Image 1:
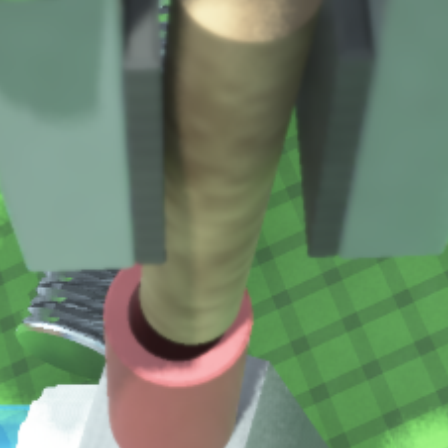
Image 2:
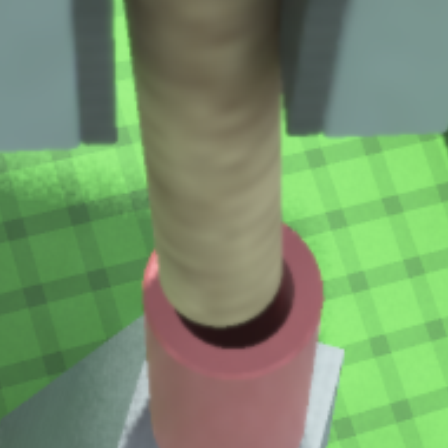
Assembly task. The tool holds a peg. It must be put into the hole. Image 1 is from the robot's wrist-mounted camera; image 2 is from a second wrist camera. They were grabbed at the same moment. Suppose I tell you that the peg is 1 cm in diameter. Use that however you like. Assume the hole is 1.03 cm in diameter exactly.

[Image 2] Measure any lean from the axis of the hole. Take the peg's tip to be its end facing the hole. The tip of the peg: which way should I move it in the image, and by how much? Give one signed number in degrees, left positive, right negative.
2°
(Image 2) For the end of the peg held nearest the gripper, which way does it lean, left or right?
left
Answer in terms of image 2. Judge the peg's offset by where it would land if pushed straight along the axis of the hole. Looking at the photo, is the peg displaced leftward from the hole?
Yes
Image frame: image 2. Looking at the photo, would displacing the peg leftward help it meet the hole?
No
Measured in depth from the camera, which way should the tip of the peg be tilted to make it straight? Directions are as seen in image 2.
Away from the camera
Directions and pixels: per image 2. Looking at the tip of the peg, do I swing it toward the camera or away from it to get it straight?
Away
